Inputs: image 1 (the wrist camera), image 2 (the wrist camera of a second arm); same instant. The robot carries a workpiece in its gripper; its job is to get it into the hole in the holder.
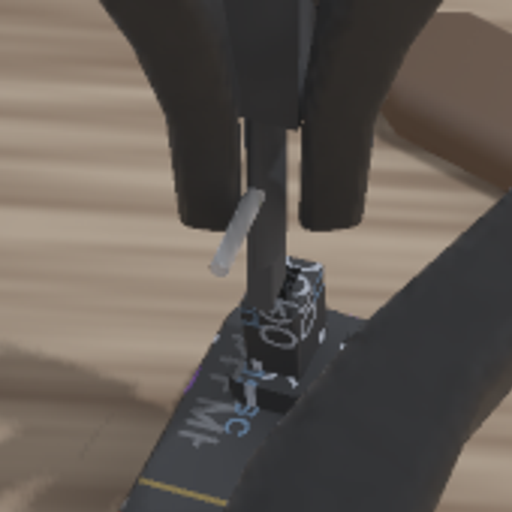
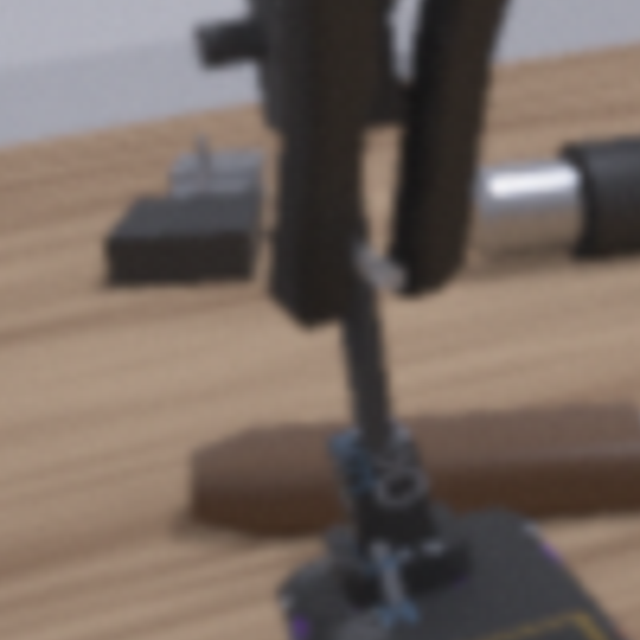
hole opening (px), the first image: [280, 281]
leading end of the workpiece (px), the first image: [267, 303]
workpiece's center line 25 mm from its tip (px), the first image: [266, 52]
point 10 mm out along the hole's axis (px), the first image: [270, 186]
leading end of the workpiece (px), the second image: [376, 446]
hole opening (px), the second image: [369, 437]
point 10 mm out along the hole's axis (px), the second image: [336, 304]
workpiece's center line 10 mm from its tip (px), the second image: [358, 308]
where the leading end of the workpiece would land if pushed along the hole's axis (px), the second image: [377, 449]
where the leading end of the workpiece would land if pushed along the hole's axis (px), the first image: [267, 305]

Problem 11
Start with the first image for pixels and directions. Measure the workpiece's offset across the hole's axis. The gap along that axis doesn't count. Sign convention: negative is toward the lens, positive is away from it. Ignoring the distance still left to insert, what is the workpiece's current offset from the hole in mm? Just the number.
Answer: -2.6

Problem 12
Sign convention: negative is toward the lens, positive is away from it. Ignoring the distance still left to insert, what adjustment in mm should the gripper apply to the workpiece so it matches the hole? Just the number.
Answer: 2.6

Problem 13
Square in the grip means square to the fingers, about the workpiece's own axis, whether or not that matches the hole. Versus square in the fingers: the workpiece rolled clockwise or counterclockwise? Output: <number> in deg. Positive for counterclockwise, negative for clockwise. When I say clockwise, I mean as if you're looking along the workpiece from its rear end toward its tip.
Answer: -20

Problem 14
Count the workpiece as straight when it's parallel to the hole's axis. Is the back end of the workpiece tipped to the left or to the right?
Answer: right

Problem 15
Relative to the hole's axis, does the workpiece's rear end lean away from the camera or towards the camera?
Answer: towards

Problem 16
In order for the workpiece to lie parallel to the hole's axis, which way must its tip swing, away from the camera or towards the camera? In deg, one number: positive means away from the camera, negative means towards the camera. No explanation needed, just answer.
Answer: -4

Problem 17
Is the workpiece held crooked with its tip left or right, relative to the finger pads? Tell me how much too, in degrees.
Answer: 0°

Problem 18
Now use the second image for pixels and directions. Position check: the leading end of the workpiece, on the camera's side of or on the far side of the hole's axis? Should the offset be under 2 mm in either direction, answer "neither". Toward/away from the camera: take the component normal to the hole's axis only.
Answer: camera's side

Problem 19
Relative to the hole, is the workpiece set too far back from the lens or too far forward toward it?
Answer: Too far forward toward the lens, 3.0 mm.
